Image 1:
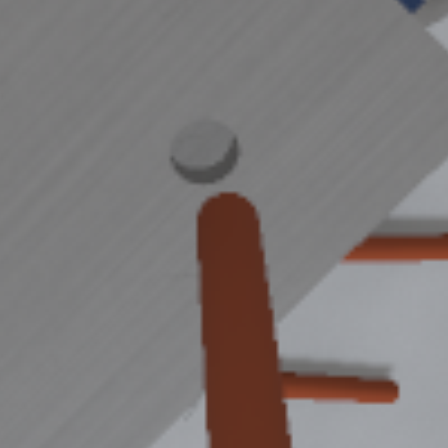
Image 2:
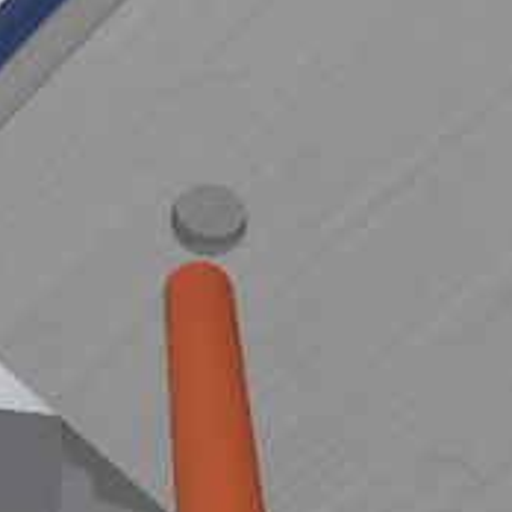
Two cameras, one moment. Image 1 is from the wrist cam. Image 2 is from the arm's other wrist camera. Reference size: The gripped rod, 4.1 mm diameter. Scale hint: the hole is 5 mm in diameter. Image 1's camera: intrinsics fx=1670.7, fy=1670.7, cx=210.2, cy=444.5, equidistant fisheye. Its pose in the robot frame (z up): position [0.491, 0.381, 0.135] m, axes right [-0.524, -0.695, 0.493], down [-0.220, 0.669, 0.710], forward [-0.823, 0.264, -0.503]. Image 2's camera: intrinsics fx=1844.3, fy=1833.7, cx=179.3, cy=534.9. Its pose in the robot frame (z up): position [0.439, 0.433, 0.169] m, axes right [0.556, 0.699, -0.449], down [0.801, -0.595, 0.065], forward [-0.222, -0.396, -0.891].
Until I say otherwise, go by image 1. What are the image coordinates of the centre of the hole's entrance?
(204, 152)
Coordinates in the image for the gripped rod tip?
(227, 221)
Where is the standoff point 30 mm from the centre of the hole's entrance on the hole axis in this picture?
(268, 318)
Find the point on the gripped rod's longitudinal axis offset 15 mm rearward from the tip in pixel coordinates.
(237, 317)
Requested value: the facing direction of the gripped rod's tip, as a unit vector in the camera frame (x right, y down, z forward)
[-0.03, -0.49, 0.87]
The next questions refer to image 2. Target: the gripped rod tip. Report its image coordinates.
(198, 293)
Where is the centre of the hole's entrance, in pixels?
(209, 220)
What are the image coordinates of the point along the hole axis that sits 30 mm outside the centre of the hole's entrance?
(177, 423)
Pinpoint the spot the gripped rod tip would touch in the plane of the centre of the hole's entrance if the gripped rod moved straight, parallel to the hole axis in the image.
(210, 215)
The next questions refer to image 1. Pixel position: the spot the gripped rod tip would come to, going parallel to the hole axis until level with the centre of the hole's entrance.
(203, 157)
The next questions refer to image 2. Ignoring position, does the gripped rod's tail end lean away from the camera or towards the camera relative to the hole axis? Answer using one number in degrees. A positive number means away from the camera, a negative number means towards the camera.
-1
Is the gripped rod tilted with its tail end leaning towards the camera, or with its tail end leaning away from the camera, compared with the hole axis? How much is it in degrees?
1° towards
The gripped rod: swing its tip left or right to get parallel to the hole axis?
Right
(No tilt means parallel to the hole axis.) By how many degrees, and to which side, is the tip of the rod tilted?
5° to the left
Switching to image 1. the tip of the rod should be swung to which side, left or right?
left
